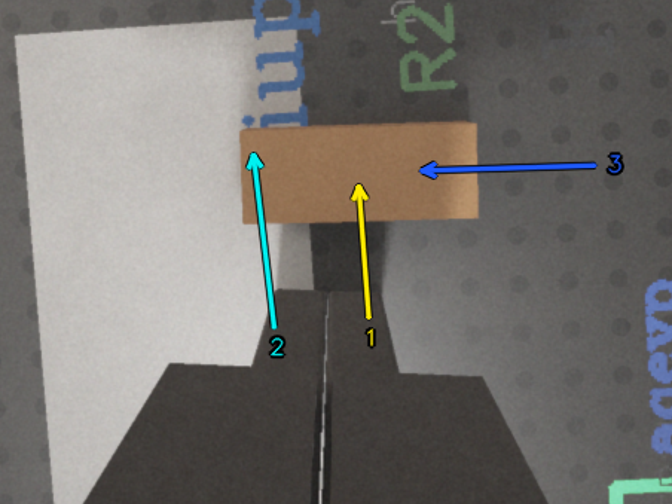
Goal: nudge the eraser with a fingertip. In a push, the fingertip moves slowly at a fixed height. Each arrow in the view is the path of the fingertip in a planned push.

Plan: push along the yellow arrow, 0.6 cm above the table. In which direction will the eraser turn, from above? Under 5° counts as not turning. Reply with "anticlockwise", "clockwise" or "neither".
neither
